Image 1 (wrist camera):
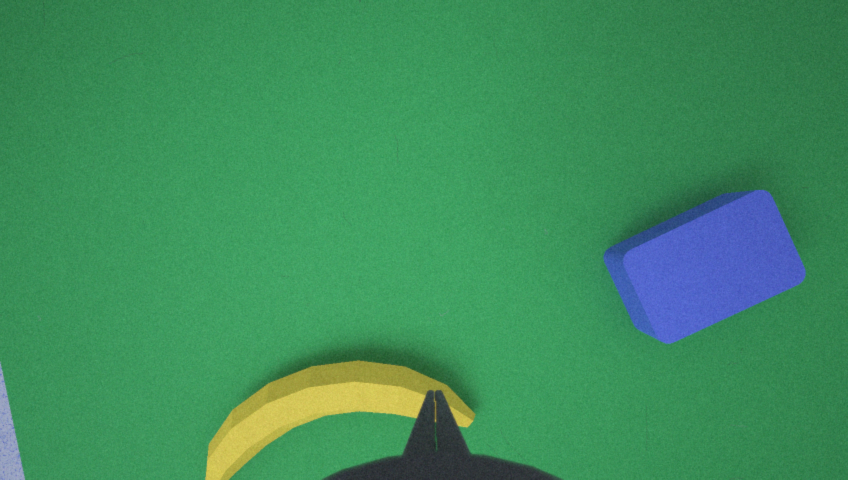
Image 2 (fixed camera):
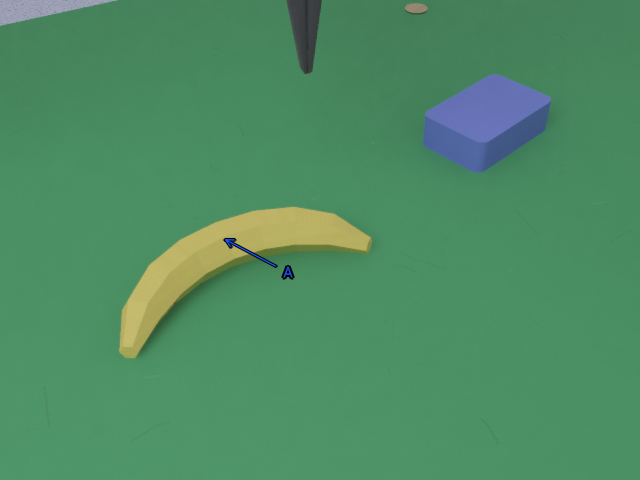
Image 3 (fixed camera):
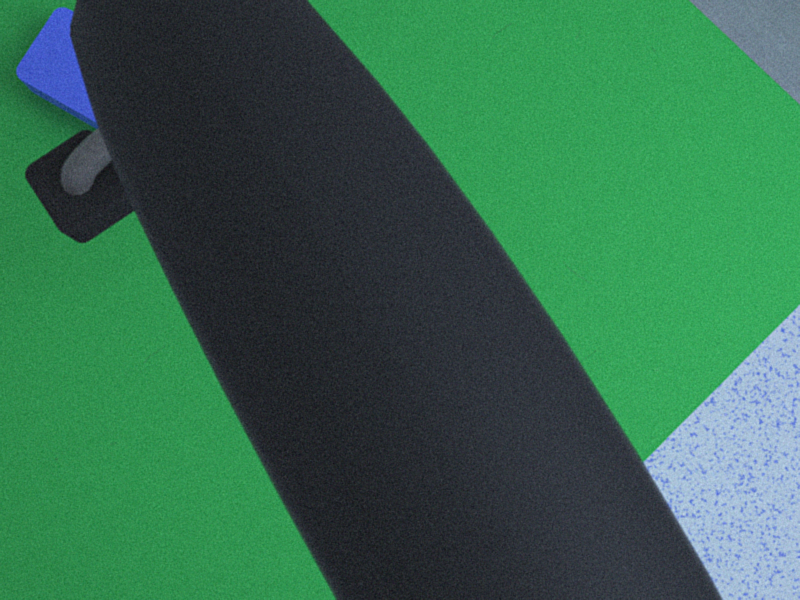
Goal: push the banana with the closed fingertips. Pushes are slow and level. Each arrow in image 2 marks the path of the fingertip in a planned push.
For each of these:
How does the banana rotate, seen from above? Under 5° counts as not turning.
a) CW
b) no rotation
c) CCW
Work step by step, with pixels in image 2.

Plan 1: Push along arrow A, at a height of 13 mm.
Center of mass: (230, 255)
Path: (275, 266) to (225, 239)
Looking along the push, its line passes 10 mm right of the center of mass.
Pushing on the right turns it counterclockwise.
Answer: c
